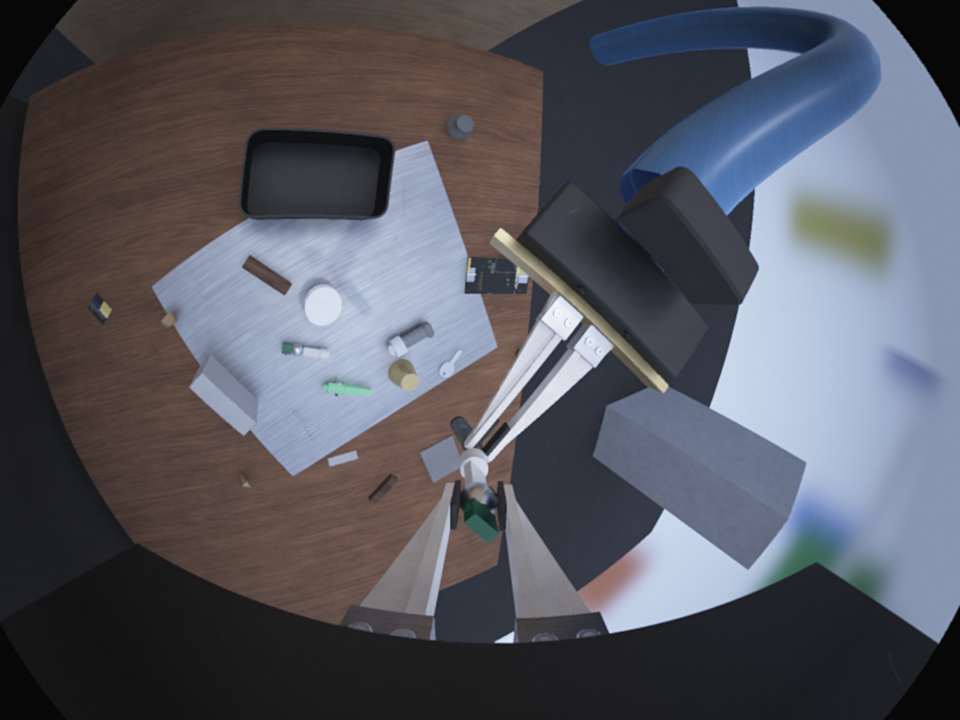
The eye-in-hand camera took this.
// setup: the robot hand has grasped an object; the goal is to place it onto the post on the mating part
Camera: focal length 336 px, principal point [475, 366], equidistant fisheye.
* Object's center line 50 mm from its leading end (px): [480, 514]
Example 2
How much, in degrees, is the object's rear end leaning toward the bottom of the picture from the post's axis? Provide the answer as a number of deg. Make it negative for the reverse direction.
6
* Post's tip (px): [483, 459]
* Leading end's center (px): [473, 459]
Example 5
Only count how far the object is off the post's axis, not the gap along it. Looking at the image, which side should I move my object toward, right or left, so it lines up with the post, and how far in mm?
Right, 5.6 mm
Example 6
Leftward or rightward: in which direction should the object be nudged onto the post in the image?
Rightward
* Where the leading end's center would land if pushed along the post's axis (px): [472, 459]
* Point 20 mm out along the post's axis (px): [492, 473]
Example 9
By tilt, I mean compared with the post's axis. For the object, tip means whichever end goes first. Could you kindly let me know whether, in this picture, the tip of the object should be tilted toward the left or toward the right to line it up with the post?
The tip should be tilted toward the left.
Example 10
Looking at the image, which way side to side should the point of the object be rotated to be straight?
Left
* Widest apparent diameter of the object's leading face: 26 px
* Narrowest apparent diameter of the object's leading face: 23 px
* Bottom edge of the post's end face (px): [483, 464]
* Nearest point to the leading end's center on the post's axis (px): [483, 460]
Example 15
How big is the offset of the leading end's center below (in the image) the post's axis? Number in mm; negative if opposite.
-0.8
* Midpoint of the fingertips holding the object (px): [478, 491]
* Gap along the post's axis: 1.2 mm
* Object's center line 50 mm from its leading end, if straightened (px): [498, 501]
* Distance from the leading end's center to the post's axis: 5.6 mm
